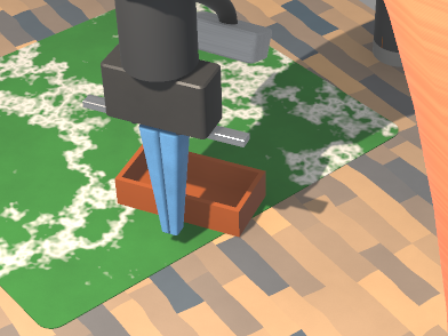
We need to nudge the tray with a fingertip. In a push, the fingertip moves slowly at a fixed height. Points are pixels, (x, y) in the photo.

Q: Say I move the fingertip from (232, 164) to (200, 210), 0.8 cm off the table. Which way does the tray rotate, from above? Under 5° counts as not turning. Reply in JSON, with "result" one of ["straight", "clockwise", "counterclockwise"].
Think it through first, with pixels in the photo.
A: In the photo, it goes mostly down.
The center of mass is at (191, 190).
The push's line passes right of the center of mass.
Pushing down, right of the center of mass, turns it clockwise.
Answer: {"result": "clockwise"}
